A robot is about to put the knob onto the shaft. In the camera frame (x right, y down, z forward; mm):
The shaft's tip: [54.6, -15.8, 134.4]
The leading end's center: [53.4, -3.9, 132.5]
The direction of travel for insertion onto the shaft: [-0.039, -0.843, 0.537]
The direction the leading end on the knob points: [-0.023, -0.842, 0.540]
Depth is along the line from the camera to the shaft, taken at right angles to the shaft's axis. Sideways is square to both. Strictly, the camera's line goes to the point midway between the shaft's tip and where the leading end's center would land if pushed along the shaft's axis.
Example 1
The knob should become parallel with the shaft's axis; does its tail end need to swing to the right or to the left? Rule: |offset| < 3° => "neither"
neither
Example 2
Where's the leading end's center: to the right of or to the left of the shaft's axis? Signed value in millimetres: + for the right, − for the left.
-3.7
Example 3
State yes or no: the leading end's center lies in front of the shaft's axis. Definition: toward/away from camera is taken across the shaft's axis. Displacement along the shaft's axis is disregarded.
no
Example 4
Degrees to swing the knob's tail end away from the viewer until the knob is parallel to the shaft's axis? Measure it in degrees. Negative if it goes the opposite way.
1
